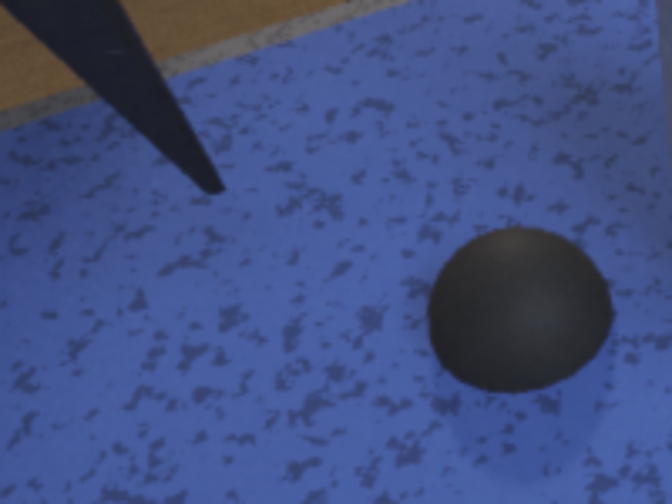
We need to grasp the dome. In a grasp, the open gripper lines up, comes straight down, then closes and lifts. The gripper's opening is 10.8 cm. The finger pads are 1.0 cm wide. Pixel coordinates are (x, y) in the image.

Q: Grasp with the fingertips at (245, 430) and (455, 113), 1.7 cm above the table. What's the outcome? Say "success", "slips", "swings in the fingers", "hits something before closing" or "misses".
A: misses
